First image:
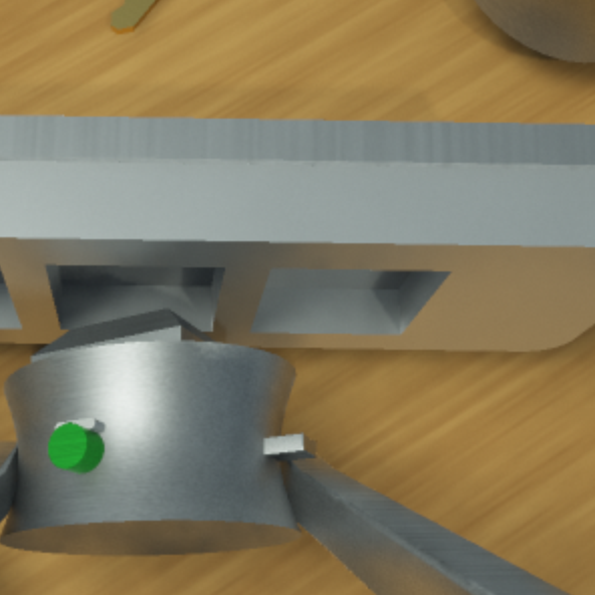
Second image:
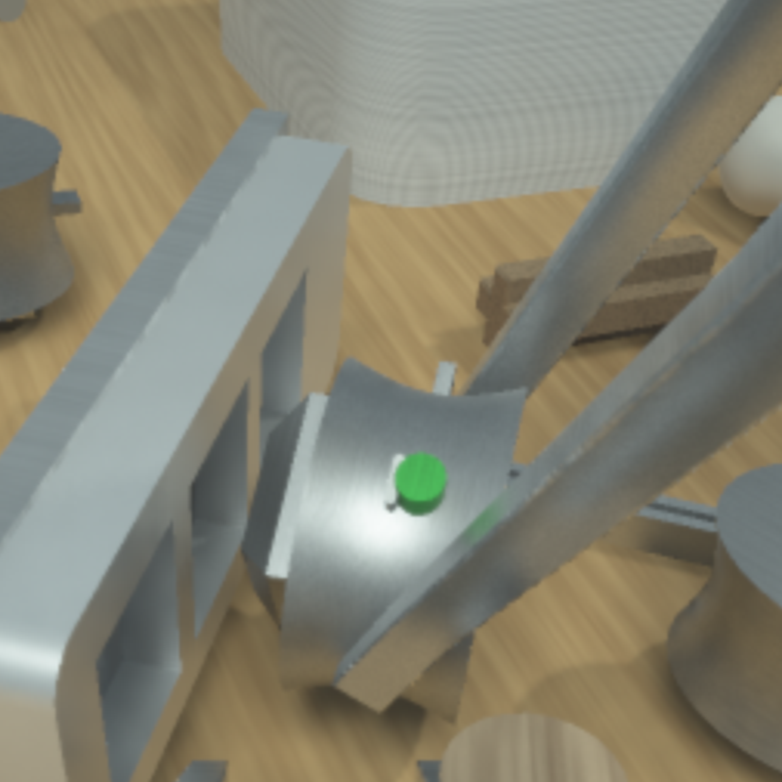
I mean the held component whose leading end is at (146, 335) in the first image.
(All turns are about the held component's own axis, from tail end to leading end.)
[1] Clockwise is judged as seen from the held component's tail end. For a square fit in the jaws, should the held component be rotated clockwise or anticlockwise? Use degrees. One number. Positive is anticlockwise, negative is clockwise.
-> -30
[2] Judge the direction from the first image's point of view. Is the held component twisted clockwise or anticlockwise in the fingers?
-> anticlockwise
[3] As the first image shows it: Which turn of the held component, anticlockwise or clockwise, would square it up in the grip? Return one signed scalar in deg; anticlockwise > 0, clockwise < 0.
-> -30
